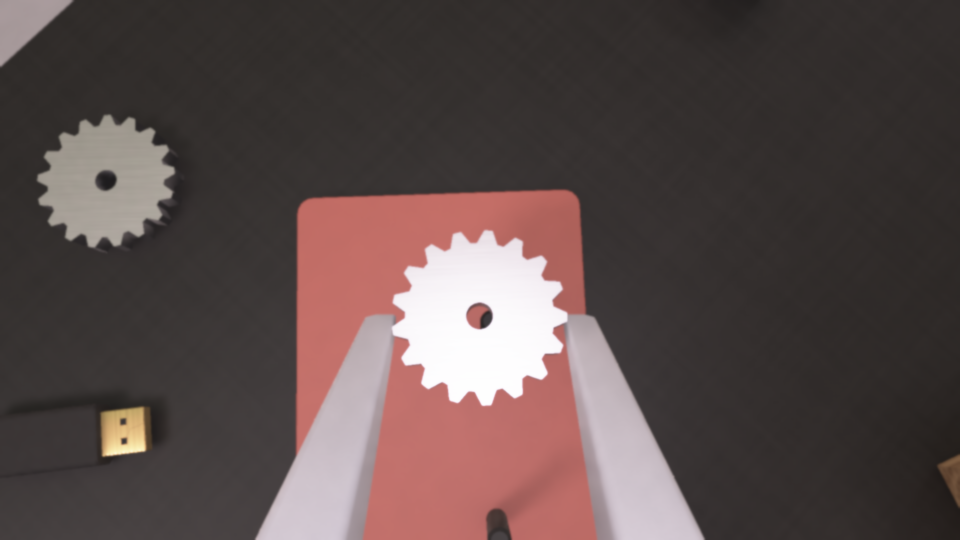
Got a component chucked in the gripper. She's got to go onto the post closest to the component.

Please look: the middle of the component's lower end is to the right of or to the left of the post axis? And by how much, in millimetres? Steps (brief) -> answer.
Leading end at [479, 319], post at [491, 321]
Gap along the axis ≈ 3.0 mm
Pushed straight on, it lands at [479, 320]
Its miss has a component of 12.1 px to the left
Scale that way ≈ 4.19 px/mm
Offset = 12.1 / 4.19 = 2.9 mm
Answer: 2.9 mm left

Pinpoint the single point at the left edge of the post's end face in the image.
[483, 321]

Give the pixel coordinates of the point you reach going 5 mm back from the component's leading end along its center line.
[479, 317]

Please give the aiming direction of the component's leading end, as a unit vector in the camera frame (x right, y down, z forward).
[0.00, 0.17, 0.99]
